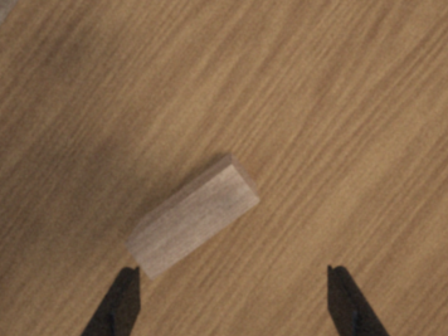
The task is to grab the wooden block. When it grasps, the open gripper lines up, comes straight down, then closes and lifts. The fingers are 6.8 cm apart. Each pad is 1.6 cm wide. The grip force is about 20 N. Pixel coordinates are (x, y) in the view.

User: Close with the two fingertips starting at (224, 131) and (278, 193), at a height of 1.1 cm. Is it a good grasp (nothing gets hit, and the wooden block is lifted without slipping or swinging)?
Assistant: No
